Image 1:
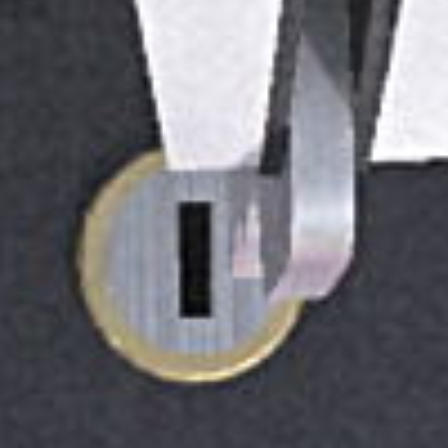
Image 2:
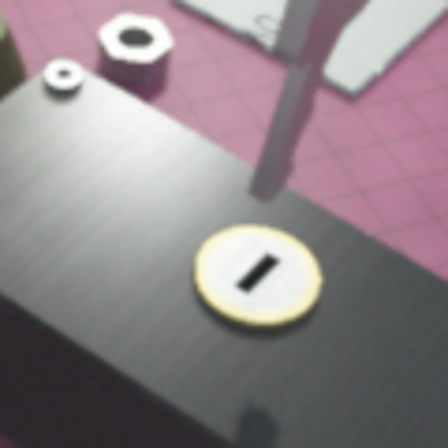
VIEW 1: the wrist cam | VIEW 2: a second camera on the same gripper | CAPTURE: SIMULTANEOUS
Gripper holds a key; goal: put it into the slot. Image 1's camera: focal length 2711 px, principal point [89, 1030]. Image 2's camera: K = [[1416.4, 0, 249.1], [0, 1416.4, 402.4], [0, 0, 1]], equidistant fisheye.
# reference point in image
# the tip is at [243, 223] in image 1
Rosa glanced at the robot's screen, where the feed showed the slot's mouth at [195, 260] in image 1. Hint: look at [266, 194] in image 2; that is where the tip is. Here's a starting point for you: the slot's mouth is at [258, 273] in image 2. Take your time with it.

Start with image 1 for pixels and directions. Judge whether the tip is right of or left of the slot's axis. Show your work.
Tip at [243, 223], slot at [195, 260]
Gap along the axis ≈ 15.9 mm
Pushed straight in, it lands at [209, 258]
Its miss has a component of 13.6 px right
Scale that way ≈ 12.3 px/mm
Offset = 13.6 / 12.3 = 1.1 mm
Answer: Right
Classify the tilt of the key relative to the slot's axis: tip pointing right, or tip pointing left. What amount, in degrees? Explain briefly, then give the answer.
Tip at [243, 223]
50 mm back along its center line: [314, 64]
If it were straight, that would be at [398, 68]
The difference has a component of 83.3 px left
At about 17.42 px/mm, that's 83.3 / 17.42 = 4.8 mm
Its tail end leans asin(4.8 / 50) = 6° that way, so its tip points right
Answer: 6° right
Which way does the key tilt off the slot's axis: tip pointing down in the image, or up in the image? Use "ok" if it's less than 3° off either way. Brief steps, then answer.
Tip at [243, 223]
50 mm back along its center line: [314, 64]
If it were straight, that would be at [398, 68]
The difference has a component of 2.4 px up in the image
At about 18.38 px/mm, that's 2.4 / 18.38 = 0.1 mm
Its tail end leans asin(0.1 / 50) = 0° that way
Answer: ok
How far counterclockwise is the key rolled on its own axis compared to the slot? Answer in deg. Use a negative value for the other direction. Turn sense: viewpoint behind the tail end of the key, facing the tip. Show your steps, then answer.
Across its tip, its midline runs from [227, 224] to [260, 222]
Matched to the slot, that would run from [227, 223] to [260, 223]
So it's rolled about 2° counterclockwise
Answer: 2
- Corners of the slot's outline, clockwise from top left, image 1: [177, 201], [212, 201], [213, 319], [178, 319]
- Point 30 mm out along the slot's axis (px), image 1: [263, 190]
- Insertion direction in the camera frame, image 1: [-0.12, -0.12, 0.99]
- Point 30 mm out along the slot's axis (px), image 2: [290, 123]
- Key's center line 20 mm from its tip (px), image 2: [301, 93]
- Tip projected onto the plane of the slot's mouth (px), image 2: [251, 270]
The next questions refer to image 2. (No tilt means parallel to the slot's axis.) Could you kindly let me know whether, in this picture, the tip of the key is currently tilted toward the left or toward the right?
The tip is tilted toward the left.
